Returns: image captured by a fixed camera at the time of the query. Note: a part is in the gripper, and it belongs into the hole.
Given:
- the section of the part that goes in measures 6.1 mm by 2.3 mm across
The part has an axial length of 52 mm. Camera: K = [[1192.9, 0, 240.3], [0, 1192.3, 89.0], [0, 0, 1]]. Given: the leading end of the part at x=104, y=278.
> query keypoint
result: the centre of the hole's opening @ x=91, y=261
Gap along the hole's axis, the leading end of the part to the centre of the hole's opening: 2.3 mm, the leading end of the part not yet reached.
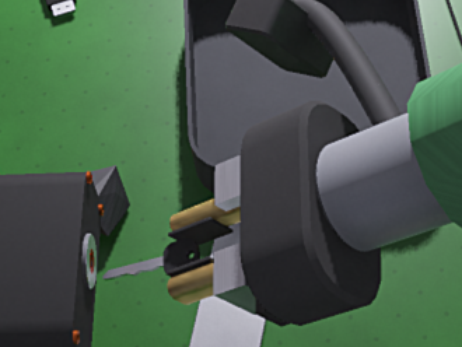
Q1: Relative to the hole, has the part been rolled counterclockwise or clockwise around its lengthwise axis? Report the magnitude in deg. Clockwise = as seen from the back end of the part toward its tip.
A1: Can't tell exactly from this view: probably between 21° clockwise and 32° counterclockwise. A closer look or another angle would help.
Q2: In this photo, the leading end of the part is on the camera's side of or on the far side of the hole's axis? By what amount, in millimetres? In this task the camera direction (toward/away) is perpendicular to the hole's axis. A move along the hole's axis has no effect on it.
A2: Can't tell exactly from this view: somewhere between 7.0 mm to the far side and 22.0 mm to the far side. A closer look or another angle would help.
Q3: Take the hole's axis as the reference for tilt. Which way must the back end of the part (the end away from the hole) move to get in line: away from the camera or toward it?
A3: Away from the camera
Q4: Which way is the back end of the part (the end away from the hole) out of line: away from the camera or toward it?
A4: Toward it
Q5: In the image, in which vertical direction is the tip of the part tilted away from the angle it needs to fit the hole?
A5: Down
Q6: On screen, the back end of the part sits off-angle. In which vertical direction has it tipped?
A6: Up
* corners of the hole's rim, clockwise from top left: x=91, y=253, x=92, y=256, x=91, y=268, x=90, y=266
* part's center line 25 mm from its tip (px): x=149, y=266
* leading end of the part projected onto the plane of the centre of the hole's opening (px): x=99, y=278
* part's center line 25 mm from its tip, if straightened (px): x=154, y=276
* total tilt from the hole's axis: 20°
